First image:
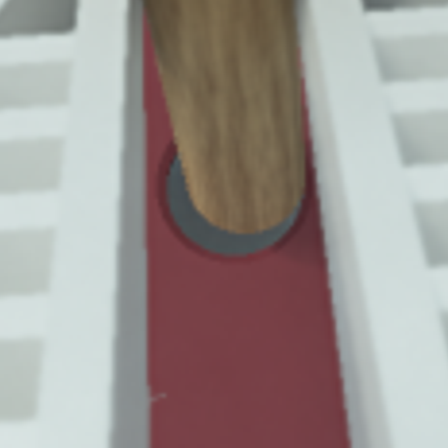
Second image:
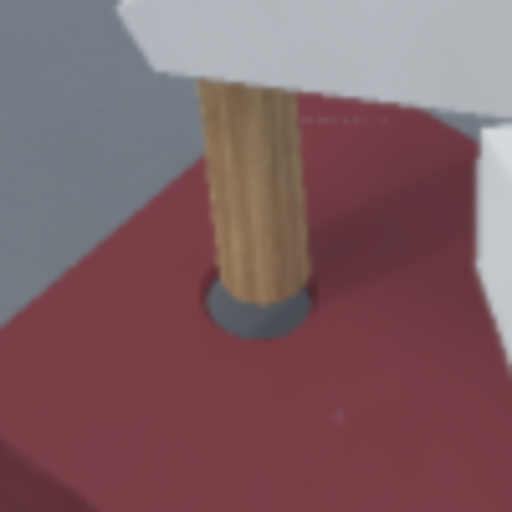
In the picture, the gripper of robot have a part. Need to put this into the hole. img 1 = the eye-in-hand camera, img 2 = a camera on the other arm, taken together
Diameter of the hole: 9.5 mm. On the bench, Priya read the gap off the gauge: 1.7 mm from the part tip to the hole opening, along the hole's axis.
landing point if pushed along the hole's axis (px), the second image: (264, 288)
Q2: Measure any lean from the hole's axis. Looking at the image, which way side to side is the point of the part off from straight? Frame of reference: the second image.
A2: Right
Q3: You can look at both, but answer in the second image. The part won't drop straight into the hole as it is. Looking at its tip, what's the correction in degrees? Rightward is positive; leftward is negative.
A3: -6°
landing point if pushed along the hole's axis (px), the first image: (246, 184)
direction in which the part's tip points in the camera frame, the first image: [0.08, 0.40, 0.91]
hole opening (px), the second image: (258, 294)
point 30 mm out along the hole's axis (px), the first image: (227, 70)
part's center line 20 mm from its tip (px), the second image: (249, 117)
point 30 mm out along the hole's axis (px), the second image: (269, 58)
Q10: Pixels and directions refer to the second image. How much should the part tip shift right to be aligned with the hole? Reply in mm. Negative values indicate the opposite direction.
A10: -0.5
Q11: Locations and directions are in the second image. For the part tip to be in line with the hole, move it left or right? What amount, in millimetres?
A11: left, 0.5 mm
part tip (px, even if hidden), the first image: (246, 179)
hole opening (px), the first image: (234, 184)
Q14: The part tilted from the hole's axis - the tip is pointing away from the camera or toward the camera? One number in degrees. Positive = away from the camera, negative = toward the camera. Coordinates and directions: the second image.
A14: -2
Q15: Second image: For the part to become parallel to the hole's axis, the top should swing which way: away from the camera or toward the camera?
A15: toward
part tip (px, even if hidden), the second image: (265, 277)
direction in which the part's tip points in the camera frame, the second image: [0.16, 0.67, 0.72]
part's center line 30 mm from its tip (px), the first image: (221, 9)
